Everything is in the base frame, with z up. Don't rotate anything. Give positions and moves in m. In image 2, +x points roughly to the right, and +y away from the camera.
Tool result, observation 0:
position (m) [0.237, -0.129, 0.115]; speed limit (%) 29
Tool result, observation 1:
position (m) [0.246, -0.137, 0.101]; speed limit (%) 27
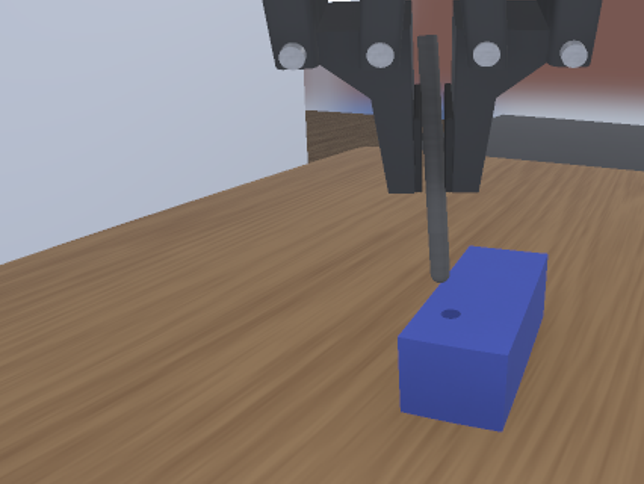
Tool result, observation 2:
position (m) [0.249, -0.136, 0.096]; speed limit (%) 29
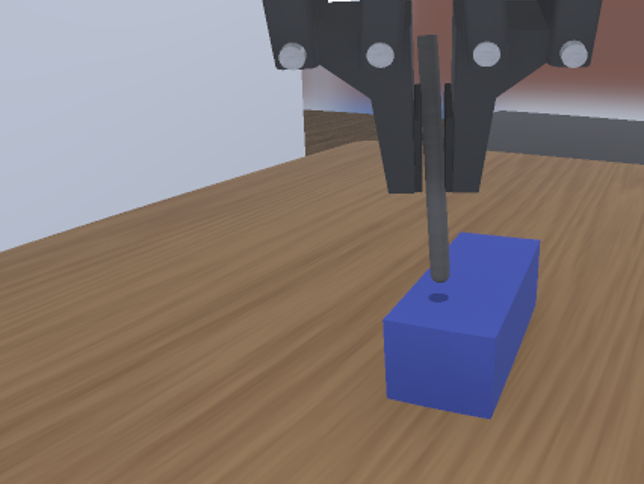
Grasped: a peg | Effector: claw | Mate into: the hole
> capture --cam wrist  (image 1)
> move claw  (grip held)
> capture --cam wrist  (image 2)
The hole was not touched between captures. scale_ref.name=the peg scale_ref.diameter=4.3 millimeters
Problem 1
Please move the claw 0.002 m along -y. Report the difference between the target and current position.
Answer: [0.000, -0.002, 0.000]
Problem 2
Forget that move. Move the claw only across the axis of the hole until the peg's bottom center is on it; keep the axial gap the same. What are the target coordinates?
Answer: [0.248, -0.136, 0.096]
